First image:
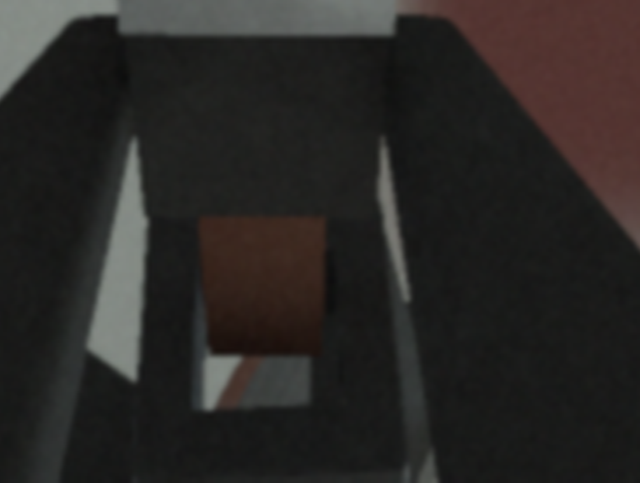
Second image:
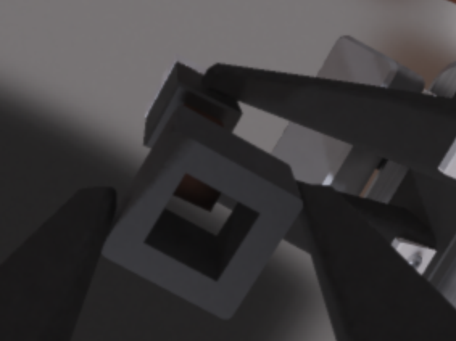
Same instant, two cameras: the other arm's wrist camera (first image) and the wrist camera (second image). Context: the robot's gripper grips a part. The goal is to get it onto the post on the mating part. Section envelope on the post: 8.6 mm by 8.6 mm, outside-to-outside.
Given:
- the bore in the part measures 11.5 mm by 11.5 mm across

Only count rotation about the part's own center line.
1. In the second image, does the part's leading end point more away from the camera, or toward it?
away

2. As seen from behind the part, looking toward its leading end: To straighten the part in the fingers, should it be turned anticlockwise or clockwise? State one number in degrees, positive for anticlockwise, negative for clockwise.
31

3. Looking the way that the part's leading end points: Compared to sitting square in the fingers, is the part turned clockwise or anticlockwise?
clockwise

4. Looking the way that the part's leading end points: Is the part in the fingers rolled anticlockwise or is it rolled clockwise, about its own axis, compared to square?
clockwise

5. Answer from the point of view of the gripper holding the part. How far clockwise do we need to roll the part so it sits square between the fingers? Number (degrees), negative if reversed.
-31
